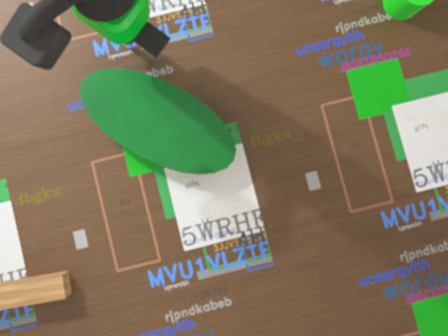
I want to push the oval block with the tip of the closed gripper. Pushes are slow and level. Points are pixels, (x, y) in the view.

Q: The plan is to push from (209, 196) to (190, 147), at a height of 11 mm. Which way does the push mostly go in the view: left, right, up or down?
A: up

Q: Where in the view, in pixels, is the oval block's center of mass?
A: (158, 122)

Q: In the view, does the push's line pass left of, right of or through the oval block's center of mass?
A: Right of it

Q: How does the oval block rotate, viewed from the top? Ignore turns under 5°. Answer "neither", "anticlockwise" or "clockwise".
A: anticlockwise
